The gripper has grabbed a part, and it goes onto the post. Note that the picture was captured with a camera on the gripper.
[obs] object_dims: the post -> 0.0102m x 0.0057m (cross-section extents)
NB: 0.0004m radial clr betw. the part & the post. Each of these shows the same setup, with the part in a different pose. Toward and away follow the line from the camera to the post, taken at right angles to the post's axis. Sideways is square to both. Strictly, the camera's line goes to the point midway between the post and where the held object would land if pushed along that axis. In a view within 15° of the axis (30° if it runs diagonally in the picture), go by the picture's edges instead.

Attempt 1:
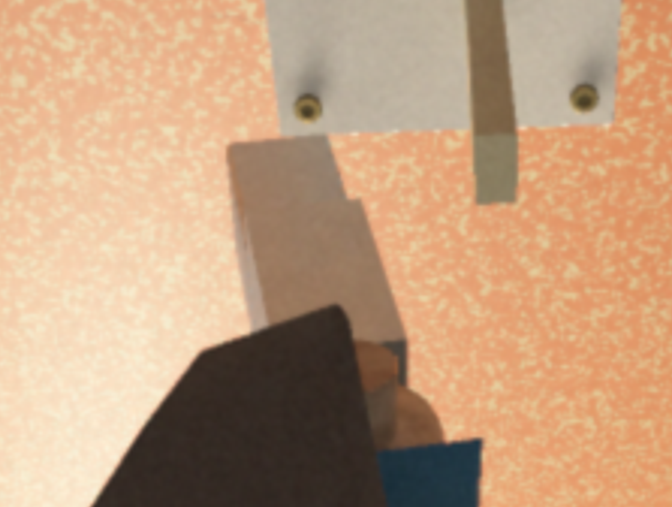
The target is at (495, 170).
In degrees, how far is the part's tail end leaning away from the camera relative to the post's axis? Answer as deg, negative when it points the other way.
0
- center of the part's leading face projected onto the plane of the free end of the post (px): (285, 166)
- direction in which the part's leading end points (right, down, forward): [-0.20, -0.67, 0.72]

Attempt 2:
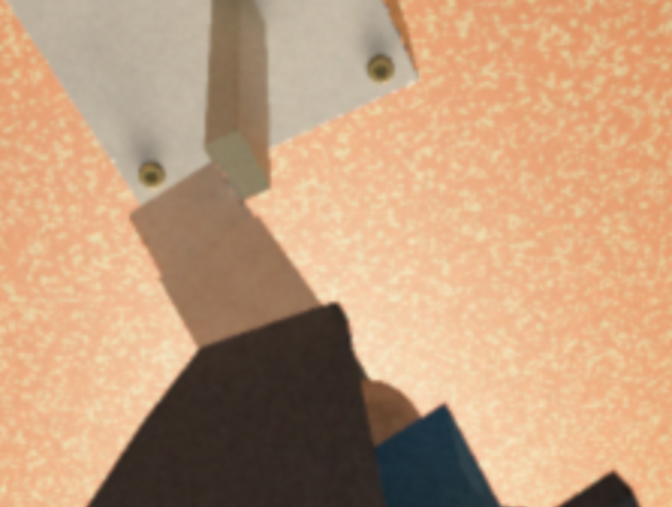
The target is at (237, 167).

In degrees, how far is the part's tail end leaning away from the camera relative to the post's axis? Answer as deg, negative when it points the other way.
-3

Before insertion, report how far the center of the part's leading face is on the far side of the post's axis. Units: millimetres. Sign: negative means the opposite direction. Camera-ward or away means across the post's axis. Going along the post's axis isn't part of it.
-4
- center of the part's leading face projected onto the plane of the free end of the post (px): (207, 142)
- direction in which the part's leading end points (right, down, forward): [-0.40, -0.58, 0.71]

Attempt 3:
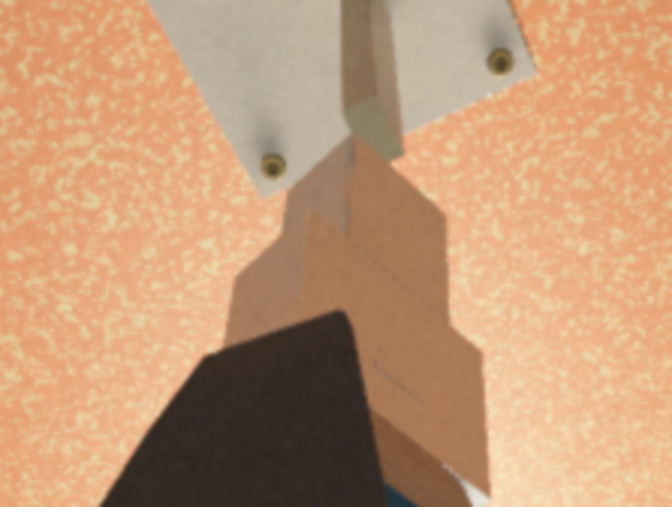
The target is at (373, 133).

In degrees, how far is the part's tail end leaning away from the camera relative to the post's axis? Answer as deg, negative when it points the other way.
5

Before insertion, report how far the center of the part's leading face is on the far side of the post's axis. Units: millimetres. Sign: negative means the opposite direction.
-3
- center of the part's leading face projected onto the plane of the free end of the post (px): (363, 115)
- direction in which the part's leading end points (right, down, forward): [0.00, -0.68, 0.74]

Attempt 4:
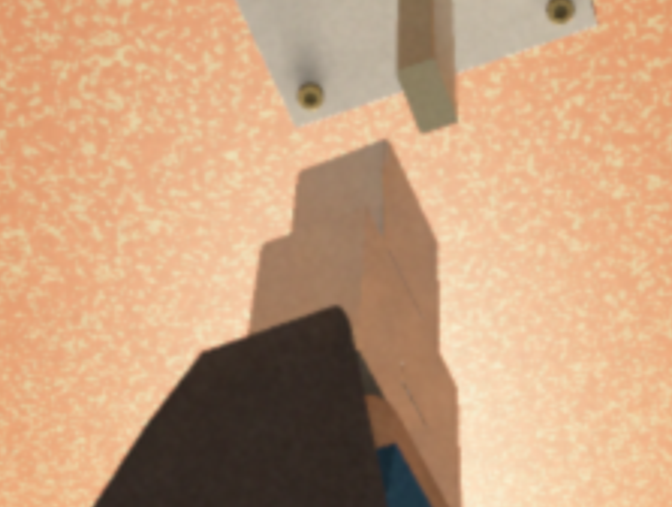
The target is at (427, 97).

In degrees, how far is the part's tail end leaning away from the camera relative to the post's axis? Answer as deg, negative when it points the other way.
0

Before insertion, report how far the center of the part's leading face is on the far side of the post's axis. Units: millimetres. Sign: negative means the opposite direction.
4
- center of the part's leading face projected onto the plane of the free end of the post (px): (373, 125)
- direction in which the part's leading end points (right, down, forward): [0.00, -0.68, 0.74]

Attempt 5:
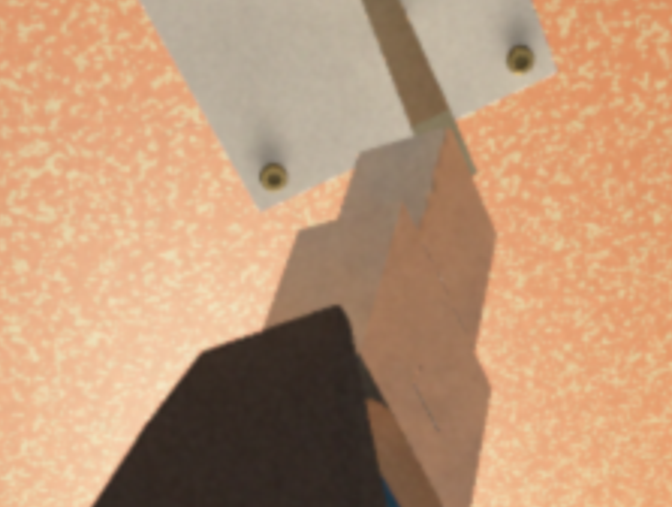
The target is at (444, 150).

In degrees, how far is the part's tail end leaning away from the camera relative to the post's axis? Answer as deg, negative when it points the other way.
0
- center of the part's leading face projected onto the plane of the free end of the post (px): (415, 159)
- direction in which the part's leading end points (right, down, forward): [0.15, -0.70, 0.70]

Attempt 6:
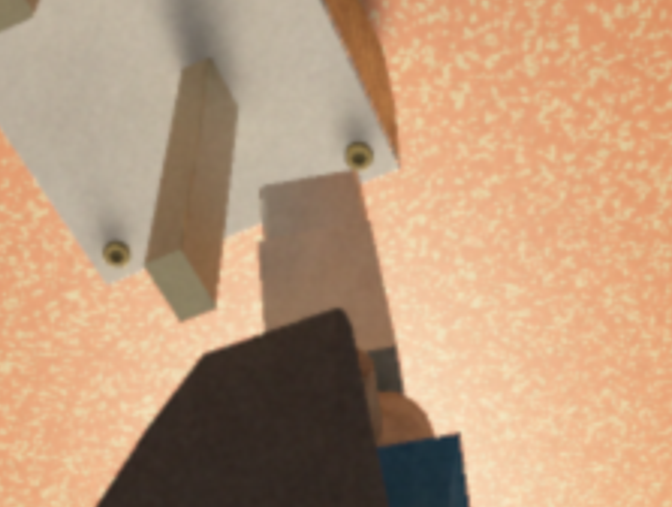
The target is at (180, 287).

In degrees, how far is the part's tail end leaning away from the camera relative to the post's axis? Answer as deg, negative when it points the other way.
-3

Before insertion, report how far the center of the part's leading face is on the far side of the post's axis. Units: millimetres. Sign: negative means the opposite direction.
-11
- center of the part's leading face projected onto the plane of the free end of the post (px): (319, 231)
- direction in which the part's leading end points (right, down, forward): [-0.13, -0.61, 0.78]

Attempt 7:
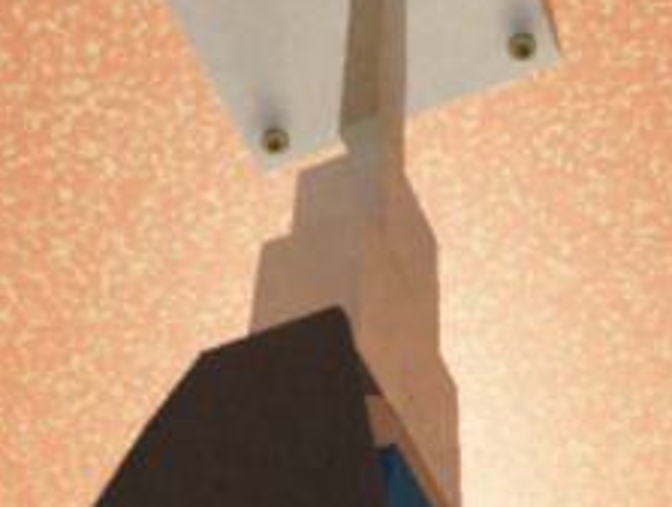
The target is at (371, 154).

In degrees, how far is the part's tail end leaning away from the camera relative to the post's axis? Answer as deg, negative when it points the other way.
0

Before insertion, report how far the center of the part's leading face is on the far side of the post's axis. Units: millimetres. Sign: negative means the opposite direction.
0
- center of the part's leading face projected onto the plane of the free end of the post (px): (371, 154)
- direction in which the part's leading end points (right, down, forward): [0.00, -0.68, 0.74]

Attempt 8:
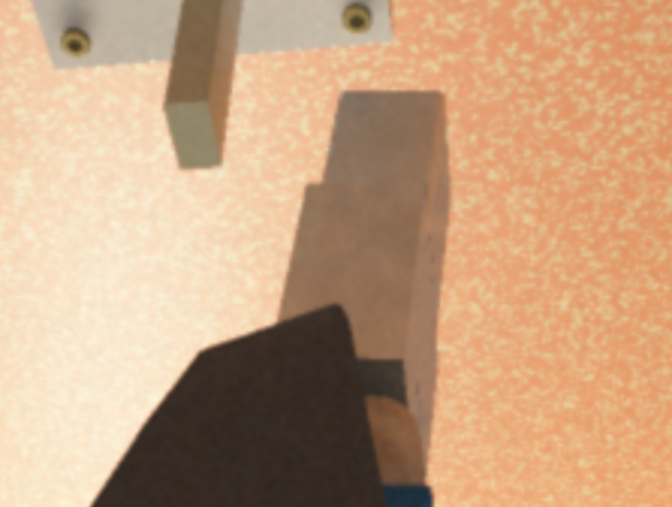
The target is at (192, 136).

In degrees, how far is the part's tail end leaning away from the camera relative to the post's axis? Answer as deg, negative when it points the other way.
2

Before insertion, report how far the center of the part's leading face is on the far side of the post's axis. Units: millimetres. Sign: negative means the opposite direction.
-6
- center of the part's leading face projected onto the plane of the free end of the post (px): (396, 115)
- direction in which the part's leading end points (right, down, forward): [0.09, -0.77, 0.63]
